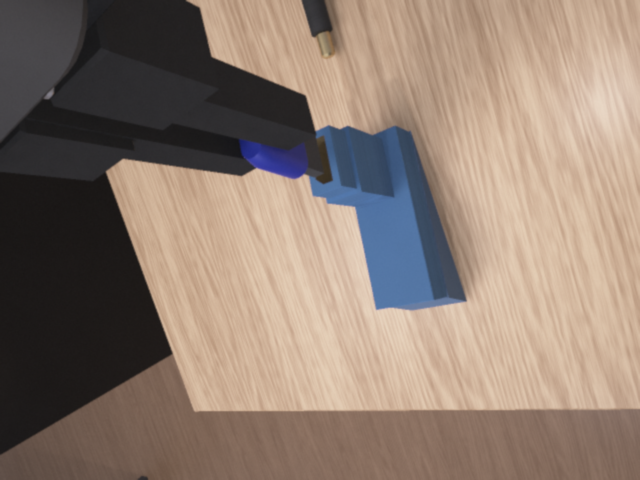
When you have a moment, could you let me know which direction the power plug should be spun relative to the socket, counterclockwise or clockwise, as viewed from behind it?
Clockwise
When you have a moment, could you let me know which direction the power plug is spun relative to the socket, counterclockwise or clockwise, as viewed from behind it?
Counterclockwise
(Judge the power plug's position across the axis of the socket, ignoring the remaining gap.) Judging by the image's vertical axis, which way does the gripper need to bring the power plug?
Down
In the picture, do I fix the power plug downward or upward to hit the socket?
Fix it downward in the picture.
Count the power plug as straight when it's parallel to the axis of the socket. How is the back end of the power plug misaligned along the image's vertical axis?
Tilted up
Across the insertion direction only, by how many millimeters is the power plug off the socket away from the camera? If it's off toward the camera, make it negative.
-1 mm
